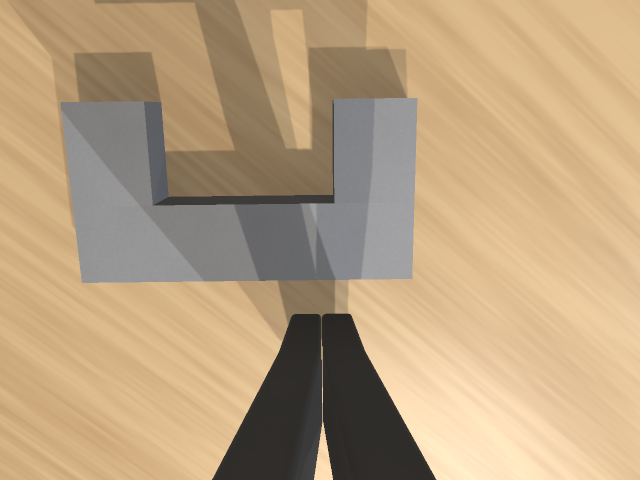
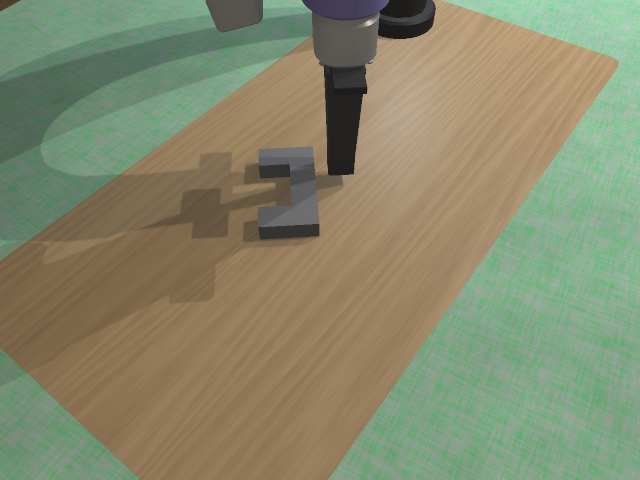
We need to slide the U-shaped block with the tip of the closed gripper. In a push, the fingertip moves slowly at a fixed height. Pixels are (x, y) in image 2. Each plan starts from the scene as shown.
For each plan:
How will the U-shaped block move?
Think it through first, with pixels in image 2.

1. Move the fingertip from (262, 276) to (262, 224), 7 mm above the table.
Center of mass: (292, 190)
Looking along the push, its line passes 27 mm left of the center of mass.
Pushing on the left turns it clockwise.
Answer: It slides, and turns clockwise by about 5° (seen from above).

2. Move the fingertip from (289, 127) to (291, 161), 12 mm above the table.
Center of mass: (292, 190)
The line of the push goes through the center of mass.
That leaves almost no lever to turn it.
Answer: It slides along with almost no turn.

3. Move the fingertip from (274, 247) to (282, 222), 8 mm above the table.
Center of mass: (292, 190)
The line of the push goes through the center of mass.
That leaves almost no lever to turn it.
Answer: It slides along with almost no turn.

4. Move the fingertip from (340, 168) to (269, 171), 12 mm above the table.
Center of mass: (292, 190)
Looking along the push, its line passes 21 mm right of the center of mass.
Pushing on the right turns it counterclockwise.
Answer: It slides, and turns counterclockwise by about 45° (seen from above).

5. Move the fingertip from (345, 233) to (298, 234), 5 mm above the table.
Center of mass: (292, 190)
Looking along the push, its line passes 48 mm left of the center of mass.
Pushing on the left turns it clockwise.
Answer: It slides, and turns clockwise by about 20° (seen from above).

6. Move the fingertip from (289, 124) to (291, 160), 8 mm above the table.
Center of mass: (292, 190)
The line of the push goes through the center of mass.
That leaves almost no lever to turn it.
Answer: It slides along with almost no turn.
